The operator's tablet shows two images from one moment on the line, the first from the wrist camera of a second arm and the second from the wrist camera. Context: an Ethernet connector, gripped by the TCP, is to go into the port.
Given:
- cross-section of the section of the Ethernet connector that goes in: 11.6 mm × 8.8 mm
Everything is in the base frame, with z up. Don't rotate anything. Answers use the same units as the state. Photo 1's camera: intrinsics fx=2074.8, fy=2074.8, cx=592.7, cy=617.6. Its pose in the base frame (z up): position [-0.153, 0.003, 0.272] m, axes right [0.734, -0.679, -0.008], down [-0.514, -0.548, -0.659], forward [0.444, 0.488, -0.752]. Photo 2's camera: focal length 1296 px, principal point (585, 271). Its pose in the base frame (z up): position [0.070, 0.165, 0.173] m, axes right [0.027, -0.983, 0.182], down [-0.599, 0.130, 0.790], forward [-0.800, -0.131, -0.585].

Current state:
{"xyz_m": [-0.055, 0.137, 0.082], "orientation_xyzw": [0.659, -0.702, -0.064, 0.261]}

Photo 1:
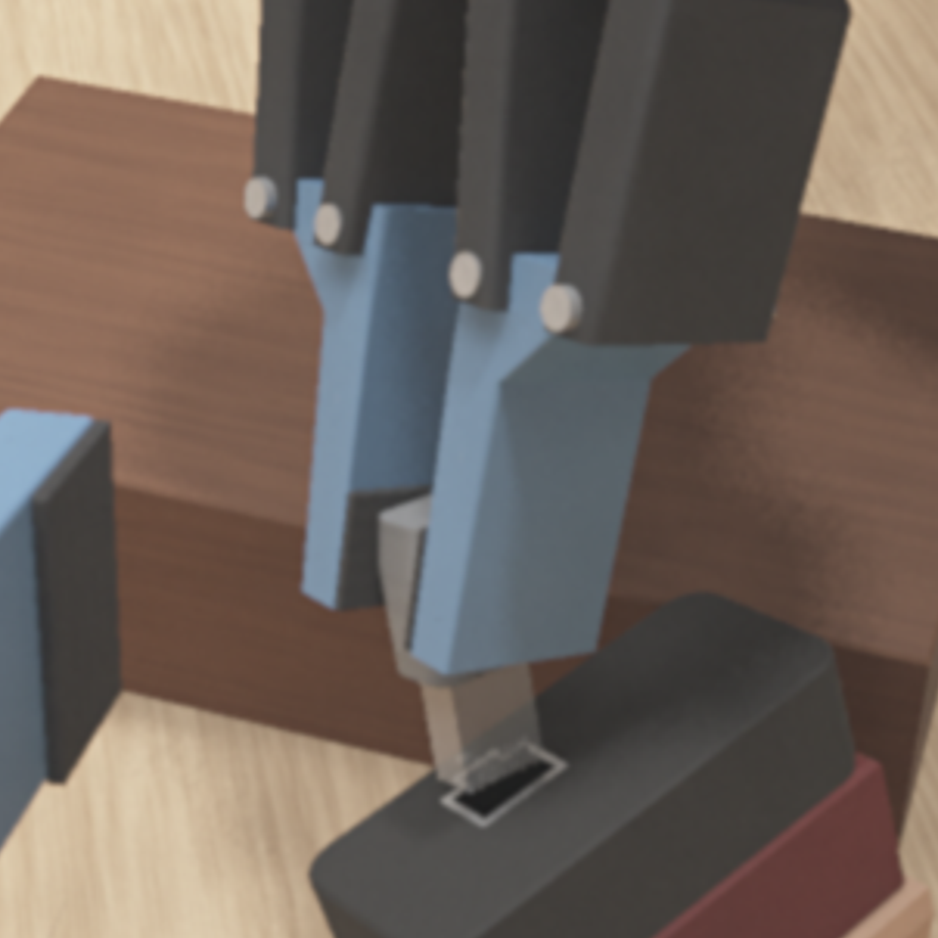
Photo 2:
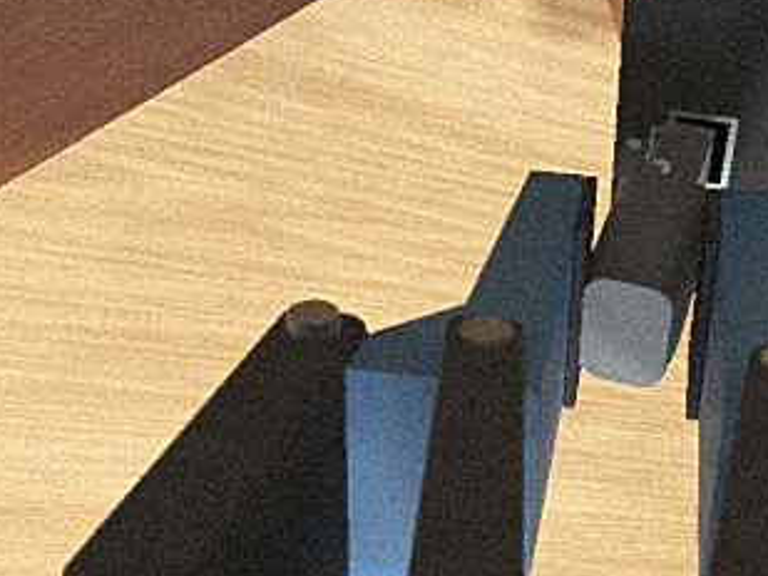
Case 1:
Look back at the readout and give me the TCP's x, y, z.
[-0.055, 0.137, 0.082]
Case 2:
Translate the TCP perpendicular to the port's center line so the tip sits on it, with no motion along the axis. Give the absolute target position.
[-0.055, 0.135, 0.083]
